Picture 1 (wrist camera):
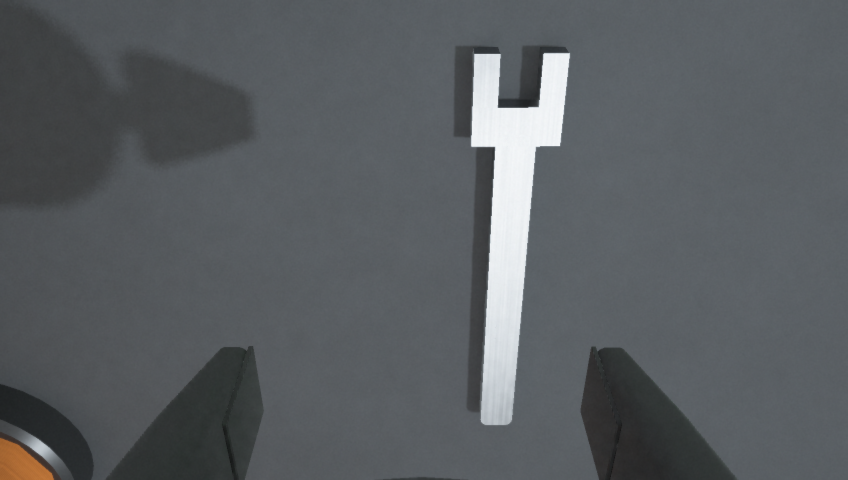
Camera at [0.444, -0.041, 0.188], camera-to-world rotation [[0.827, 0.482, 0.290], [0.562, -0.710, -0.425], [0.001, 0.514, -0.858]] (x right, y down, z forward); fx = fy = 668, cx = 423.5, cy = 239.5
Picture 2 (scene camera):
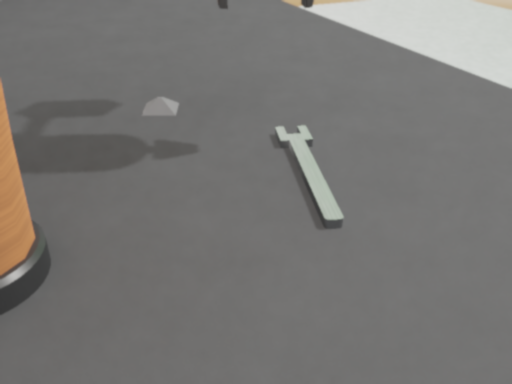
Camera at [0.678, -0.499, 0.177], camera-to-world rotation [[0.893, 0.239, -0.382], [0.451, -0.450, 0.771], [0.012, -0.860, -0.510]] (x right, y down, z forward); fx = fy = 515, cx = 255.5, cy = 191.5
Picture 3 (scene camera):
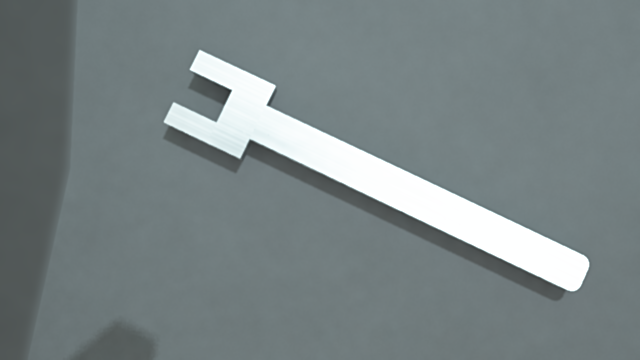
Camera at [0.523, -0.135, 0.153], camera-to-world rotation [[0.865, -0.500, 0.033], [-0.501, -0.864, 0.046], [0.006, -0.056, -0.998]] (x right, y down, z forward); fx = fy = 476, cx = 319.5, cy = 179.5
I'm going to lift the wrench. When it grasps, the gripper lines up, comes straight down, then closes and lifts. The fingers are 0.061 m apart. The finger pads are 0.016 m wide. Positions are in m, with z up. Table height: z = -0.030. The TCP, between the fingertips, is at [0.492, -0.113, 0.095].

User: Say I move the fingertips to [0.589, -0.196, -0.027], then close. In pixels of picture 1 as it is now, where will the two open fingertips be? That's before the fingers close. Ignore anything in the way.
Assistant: [428, 397] and [567, 397]

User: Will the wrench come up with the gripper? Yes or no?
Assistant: Yes
